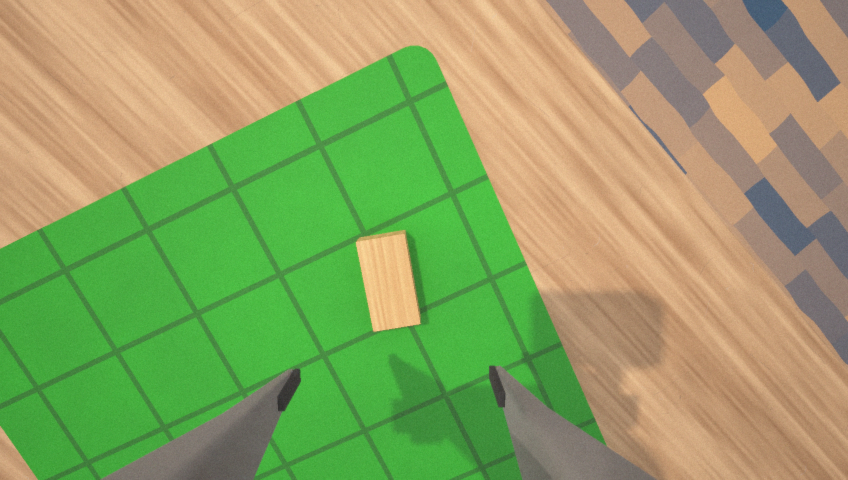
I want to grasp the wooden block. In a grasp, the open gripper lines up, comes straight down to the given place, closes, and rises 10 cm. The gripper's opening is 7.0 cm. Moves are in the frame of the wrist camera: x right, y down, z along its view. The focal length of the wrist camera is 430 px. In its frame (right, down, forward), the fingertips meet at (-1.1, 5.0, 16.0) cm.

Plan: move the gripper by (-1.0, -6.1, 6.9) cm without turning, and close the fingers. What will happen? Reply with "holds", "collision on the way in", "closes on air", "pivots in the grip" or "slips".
closes on air

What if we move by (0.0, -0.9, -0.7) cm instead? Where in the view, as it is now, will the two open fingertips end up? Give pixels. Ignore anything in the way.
(295, 354) and (491, 351)

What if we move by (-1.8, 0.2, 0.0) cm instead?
(253, 380) and (441, 377)
